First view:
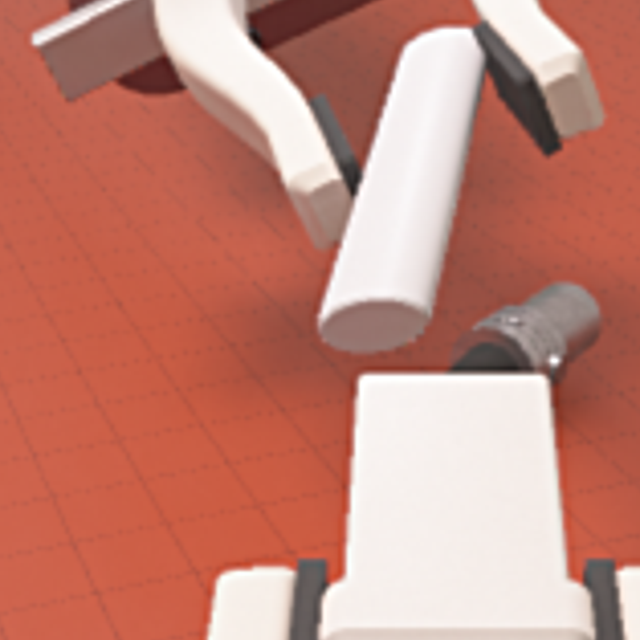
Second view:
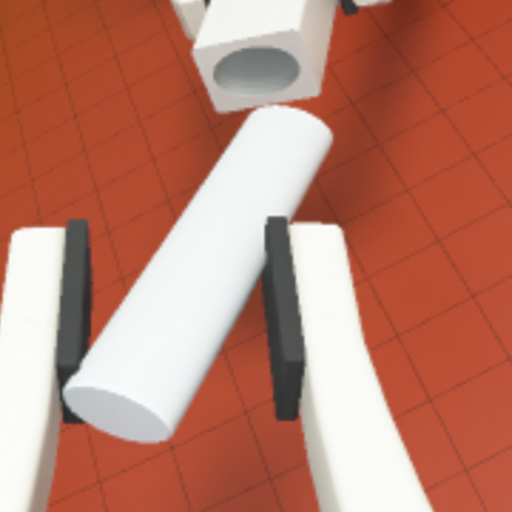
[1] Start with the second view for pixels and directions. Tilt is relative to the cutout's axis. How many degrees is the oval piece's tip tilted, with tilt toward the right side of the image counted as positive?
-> 11°
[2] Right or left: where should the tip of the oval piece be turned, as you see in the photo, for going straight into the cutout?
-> left
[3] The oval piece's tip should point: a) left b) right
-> a
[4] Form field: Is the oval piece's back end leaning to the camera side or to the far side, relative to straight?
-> The back end leans 3° to the camera side.
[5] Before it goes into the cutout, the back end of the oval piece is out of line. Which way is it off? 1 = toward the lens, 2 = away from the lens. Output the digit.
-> 1
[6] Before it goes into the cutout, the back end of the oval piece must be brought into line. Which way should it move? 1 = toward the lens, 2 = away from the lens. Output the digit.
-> 2
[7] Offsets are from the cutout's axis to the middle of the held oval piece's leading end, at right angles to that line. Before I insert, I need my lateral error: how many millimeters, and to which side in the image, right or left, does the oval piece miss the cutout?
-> 6.5 mm, right
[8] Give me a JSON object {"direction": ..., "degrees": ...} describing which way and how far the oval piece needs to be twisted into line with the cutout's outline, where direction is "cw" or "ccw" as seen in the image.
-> {"direction": "ccw", "degrees": 20}
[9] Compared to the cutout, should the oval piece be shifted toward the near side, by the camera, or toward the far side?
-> Toward the far side, 4.2 mm.
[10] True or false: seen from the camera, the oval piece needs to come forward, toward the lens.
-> False
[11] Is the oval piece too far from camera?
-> No
